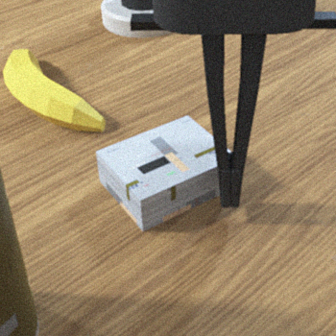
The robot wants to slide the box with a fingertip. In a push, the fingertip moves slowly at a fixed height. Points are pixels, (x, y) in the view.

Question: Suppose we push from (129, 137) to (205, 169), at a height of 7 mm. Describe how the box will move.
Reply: It slides, and turns clockwise by about 50° (seen from above).
